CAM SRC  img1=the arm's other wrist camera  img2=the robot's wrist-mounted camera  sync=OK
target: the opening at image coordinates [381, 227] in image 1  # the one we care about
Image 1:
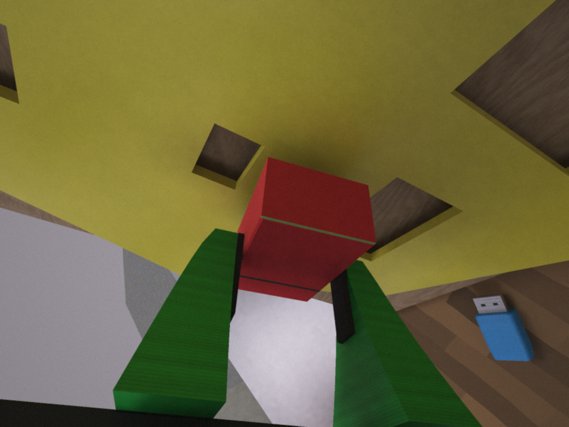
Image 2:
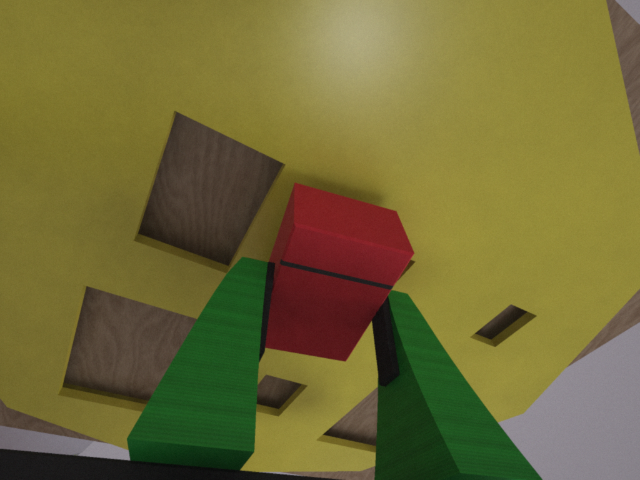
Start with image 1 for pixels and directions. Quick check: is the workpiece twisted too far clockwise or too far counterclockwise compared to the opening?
counterclockwise
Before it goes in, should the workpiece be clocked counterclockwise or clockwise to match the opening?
clockwise
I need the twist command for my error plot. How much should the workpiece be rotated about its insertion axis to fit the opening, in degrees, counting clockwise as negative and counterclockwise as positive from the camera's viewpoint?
-10.7°
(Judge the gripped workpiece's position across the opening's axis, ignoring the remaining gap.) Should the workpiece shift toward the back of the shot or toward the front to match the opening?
Toward the back
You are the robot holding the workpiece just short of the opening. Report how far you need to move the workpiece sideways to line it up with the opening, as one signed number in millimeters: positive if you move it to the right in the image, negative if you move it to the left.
+31 mm
